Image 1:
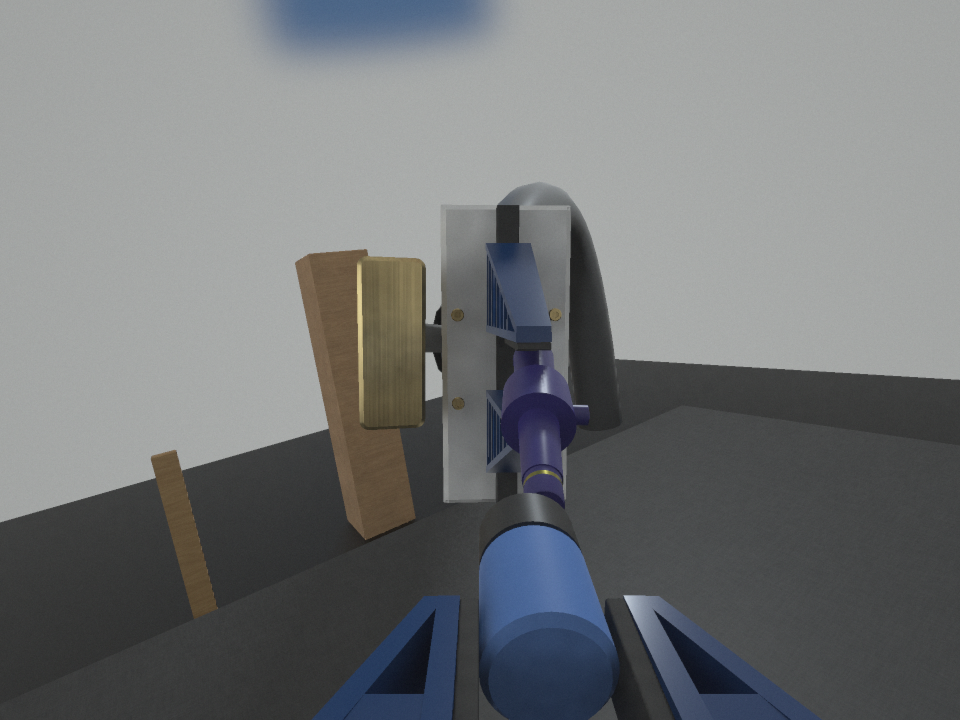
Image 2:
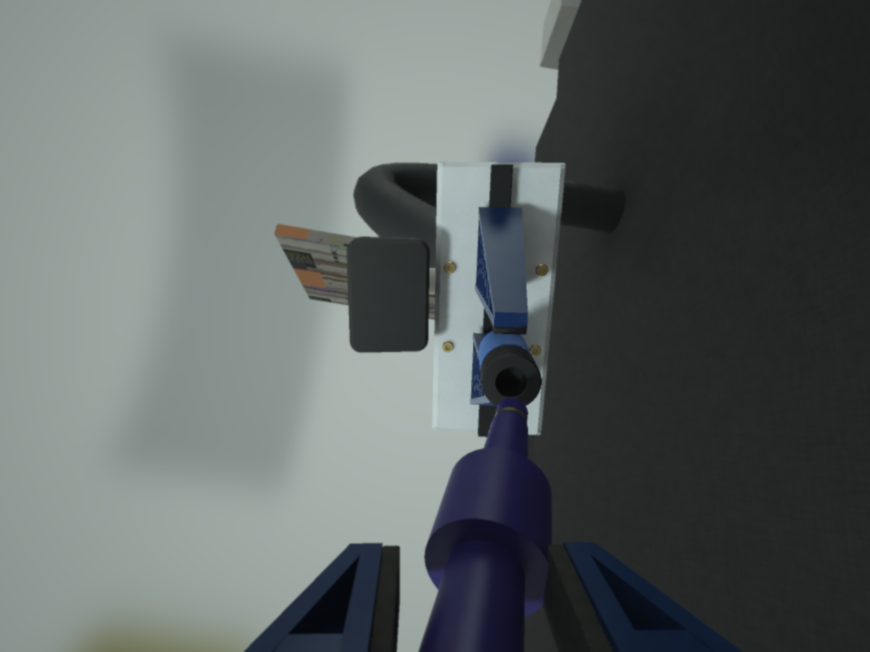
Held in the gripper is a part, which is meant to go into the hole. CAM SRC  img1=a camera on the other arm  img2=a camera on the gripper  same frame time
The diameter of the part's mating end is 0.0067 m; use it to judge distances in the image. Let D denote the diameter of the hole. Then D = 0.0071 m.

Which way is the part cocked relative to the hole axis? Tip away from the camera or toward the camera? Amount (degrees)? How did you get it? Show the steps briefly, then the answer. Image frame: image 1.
Tip at (544, 507)
50 mm back along its center line: (534, 378)
If it were straight, that would be at (518, 409)
The difference has a component of 28.7 px toward the camera
At about 3.61 px/mm, that's 28.7 / 3.61 = 8.0 mm
Its tail end leans asin(8.0 / 50) = 9° that way, so its tip points away from the camera
Answer: Away, 9°

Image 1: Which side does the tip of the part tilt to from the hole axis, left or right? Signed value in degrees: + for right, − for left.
-7

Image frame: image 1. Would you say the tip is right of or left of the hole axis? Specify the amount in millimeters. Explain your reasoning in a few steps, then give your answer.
Tip at (544, 507), hole at (525, 534)
Gap along the axis ≈ 7.0 mm
Pushed straight in, it lands at (551, 532)
Its miss has a component of 25.1 px right
Scale that way ≈ 6.81 px/mm
Offset = 25.1 / 6.81 = 3.7 mm
Answer: Right, 3.7 mm
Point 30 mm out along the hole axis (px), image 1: (511, 451)
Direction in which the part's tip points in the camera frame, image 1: [-0.08, 0.38, -0.92]
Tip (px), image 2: (512, 411)
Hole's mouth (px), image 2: (511, 382)
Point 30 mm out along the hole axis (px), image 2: (531, 454)
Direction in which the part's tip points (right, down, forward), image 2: [0.25, -0.31, 0.92]
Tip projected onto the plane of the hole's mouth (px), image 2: (509, 397)

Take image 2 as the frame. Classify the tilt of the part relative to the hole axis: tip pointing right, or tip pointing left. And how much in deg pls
Right, 11°
